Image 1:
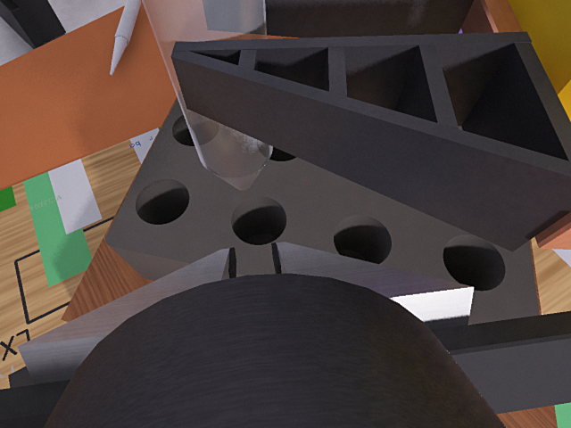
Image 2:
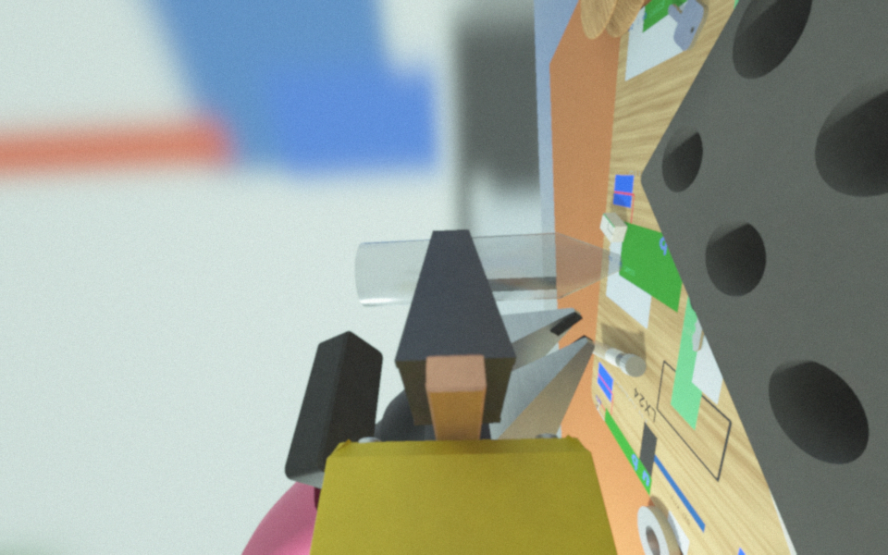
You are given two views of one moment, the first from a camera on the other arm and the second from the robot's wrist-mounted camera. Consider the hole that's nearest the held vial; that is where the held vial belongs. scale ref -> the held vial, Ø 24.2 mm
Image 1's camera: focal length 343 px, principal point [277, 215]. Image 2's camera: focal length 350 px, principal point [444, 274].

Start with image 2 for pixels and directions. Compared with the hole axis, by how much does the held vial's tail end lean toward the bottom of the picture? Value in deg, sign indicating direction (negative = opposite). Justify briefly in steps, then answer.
Tip at [618, 262]
50 mm back along its center line: [480, 269]
If it were straight, that would be at [480, 268]
The difference has a component of 1.0 px toward the bottom of the picture
At about 2.71 px/mm, that's 1.0 / 2.71 = 0.4 mm
Its tail end leans asin(0.4 / 50) = 0° that way
So: 0
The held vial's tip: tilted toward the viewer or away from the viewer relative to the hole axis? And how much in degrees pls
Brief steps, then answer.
If it were straight, the held vial would be seen about 66° from end-on
It's seen about 67° from end-on
Its tail end leans 67 - 66 = 1° away from the viewer, so its tip points toward the viewer
So: 1 deg toward
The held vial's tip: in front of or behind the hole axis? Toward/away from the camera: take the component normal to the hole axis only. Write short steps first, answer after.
Image 2: tip at [618, 262], hole at [732, 258]
Image 1: tip at [243, 183], hole at [258, 219]
Let g be the gap along the axis, d the offset away from image 2's camera, and s the offset downward in image 2
s ≈ 0.0 mm
In image 2 it looks 31.8 mm out along the axis: 0.8 g + 0.61 d = 31.8
In image 1 it looks 14.3 mm out along the axis: 0.48 g - 0.53 d - 0.7 s = 14.3
Solving: g = 35.7 mm, d = 5.3 mm
So: behind
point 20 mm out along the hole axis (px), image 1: [256, 197]
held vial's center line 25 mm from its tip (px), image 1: [234, 140]
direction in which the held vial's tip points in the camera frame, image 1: [0.02, 0.47, 0.88]
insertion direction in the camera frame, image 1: [0.01, 0.48, 0.87]
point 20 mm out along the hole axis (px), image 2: [672, 260]
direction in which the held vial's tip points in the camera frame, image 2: [1.00, -0.05, -0.06]
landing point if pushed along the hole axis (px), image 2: [720, 258]
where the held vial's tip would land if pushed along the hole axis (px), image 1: [250, 226]
